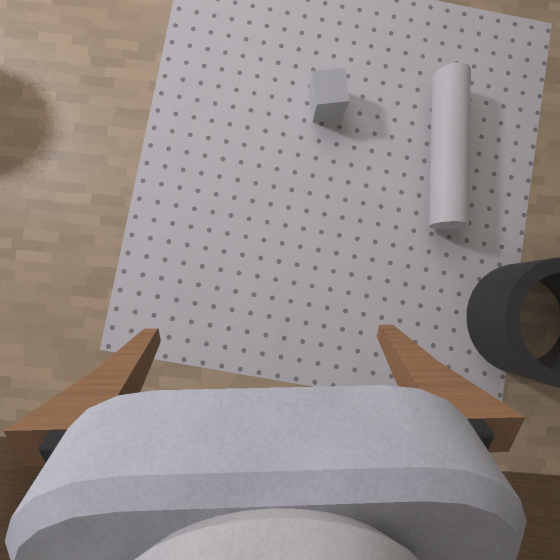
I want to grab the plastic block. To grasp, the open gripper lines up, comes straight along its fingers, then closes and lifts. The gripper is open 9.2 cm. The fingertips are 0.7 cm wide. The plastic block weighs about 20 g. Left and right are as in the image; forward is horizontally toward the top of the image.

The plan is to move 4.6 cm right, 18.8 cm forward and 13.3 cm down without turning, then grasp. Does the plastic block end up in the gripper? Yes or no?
Yes
